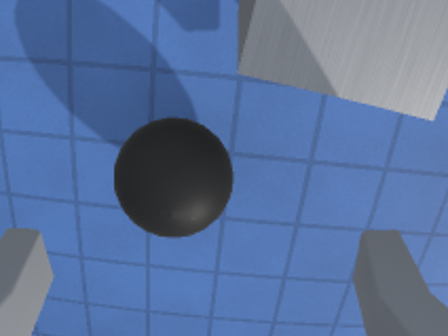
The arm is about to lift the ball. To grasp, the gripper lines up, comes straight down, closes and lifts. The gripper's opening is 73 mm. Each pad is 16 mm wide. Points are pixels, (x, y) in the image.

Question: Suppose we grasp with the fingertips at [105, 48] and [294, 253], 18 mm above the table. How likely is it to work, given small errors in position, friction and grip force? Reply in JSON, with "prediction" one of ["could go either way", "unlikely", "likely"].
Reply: {"prediction": "could go either way"}
